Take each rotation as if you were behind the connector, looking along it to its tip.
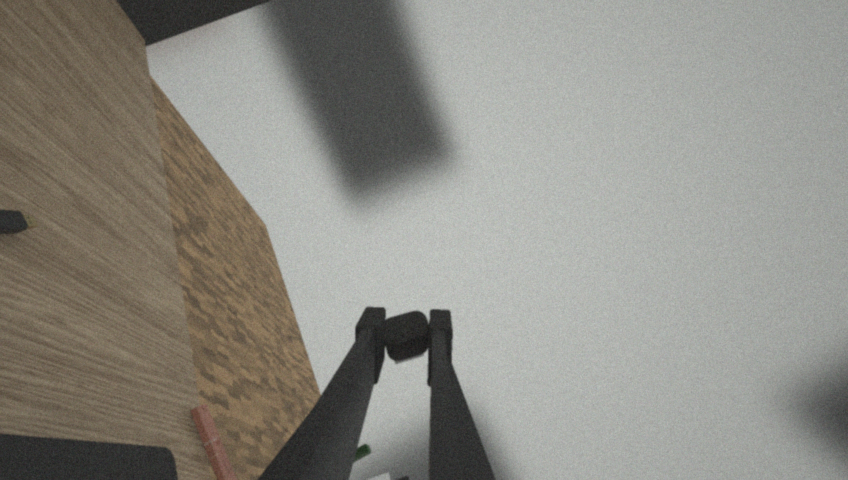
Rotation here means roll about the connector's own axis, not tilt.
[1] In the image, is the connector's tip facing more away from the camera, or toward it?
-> Away
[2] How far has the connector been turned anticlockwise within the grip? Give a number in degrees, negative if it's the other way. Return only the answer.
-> +19
